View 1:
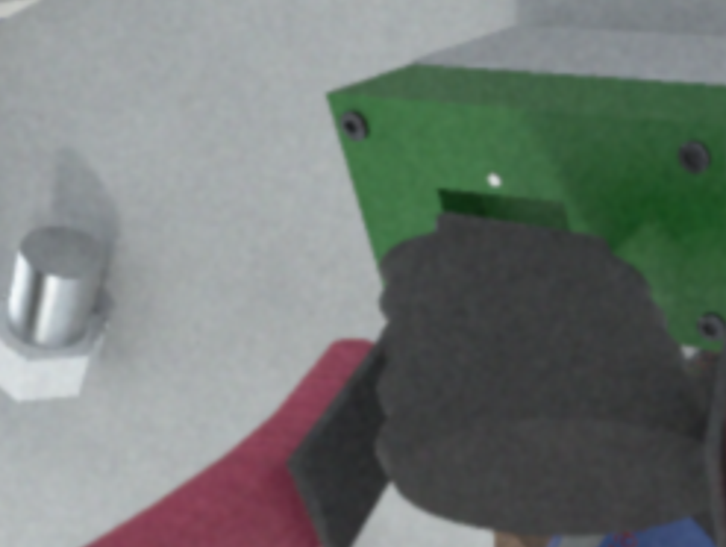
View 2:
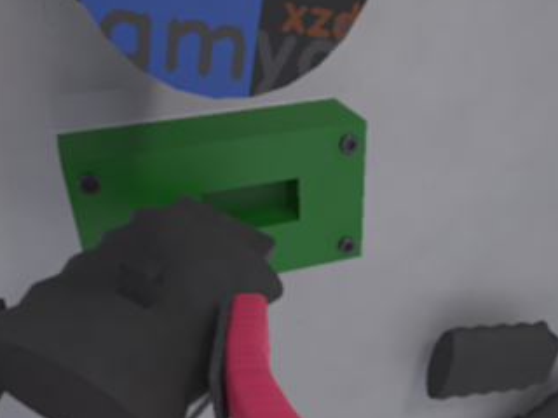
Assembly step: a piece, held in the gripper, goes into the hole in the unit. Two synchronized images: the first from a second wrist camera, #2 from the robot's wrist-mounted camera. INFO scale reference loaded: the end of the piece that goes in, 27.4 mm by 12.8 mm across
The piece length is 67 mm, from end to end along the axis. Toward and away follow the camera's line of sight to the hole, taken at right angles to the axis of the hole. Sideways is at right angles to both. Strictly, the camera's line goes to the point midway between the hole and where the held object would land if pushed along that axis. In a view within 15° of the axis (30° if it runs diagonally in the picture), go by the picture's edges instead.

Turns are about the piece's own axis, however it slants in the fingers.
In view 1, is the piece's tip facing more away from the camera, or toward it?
away

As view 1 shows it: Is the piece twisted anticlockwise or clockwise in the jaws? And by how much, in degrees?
20 degrees clockwise

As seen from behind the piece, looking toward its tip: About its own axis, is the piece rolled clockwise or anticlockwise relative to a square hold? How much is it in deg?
20 degrees clockwise

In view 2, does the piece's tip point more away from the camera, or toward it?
away
